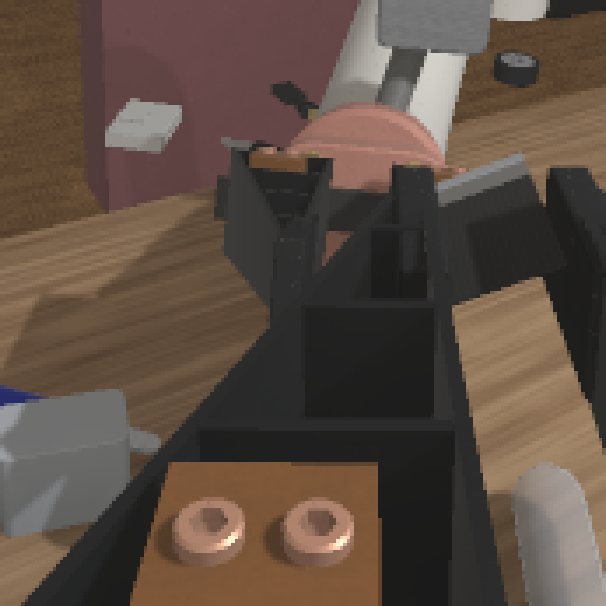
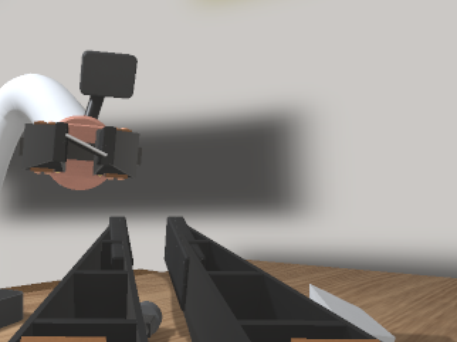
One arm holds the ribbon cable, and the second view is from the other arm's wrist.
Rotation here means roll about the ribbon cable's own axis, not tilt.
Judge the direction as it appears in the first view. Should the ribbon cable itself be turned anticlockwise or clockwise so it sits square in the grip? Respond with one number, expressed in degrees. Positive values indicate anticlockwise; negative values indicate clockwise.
-22

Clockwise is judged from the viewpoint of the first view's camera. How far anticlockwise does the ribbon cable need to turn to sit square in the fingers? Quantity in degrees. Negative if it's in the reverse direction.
-22

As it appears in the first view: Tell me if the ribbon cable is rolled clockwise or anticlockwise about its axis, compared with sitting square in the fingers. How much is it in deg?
22 degrees anticlockwise

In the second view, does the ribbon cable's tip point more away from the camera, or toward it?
toward
